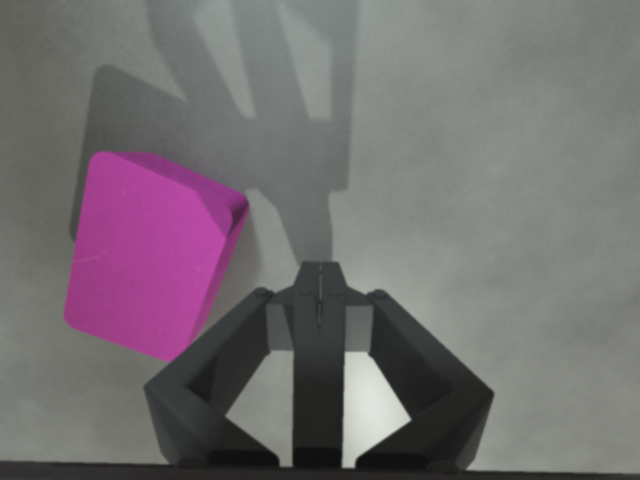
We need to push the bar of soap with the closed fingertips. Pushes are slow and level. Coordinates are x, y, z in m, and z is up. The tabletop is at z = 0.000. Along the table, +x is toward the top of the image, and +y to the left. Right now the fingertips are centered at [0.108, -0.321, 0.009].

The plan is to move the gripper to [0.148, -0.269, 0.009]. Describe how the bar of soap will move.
It slides, and turns counterclockwise by about 30° (seen from above).

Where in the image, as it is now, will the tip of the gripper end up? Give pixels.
[200, 194]

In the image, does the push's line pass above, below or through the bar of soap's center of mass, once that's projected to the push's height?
Above it

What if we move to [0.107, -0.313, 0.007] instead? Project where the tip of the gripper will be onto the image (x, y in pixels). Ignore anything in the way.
[304, 279]
